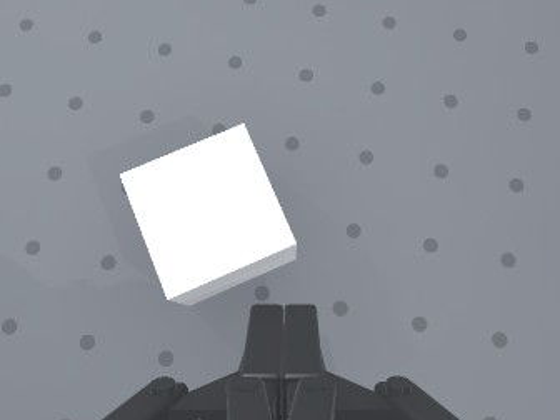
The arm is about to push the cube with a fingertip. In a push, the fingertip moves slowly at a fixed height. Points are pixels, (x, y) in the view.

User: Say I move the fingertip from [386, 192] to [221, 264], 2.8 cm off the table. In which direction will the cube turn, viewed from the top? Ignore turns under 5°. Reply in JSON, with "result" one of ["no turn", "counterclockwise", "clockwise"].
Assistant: {"result": "clockwise"}
